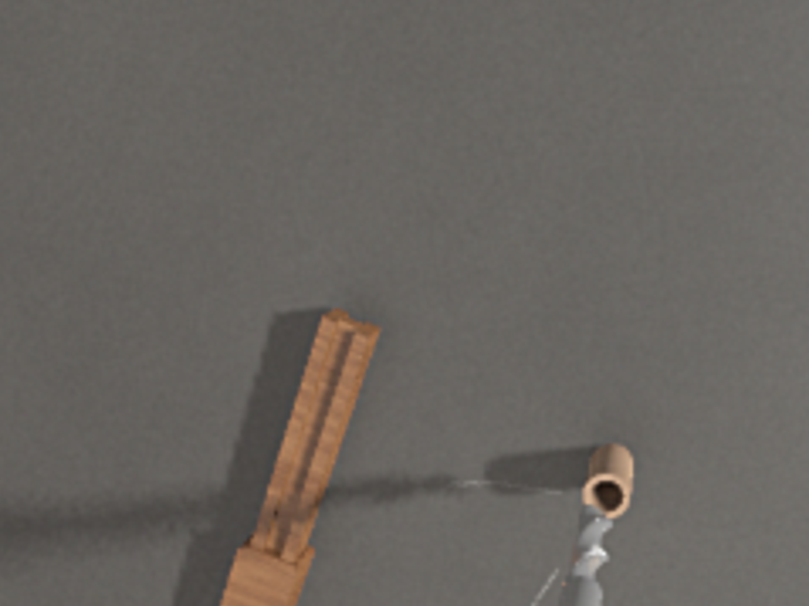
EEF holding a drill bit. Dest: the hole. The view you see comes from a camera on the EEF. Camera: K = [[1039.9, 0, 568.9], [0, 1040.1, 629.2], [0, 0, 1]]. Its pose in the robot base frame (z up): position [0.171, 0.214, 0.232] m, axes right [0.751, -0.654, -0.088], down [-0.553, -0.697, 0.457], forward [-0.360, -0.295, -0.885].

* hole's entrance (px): [606, 496]
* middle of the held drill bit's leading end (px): [596, 516]
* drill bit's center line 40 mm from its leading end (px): [580, 599]
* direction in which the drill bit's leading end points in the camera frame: [0.09, -0.44, 0.89]
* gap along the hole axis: 9.2 mm
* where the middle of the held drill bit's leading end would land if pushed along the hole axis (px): [599, 500]
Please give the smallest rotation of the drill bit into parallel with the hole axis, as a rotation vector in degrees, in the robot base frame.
[1, 0, 0]
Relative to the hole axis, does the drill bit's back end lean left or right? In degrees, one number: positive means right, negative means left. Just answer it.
0
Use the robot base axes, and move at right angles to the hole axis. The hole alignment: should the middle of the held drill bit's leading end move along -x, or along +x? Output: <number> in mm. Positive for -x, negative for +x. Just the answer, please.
-1.8
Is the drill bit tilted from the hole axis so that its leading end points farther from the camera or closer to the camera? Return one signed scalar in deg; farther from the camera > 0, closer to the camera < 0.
1
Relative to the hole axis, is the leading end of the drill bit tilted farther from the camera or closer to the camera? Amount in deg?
farther, 1°
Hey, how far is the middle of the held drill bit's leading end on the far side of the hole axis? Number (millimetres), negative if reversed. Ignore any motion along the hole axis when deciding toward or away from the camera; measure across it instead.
1.2
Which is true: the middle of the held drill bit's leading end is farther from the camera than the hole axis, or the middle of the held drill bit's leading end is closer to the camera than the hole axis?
farther
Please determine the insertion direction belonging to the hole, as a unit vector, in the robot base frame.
[0.00, 0.00, -1.00]
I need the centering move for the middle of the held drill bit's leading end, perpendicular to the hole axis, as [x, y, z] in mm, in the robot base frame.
[1.8, -0.2, 0.0]
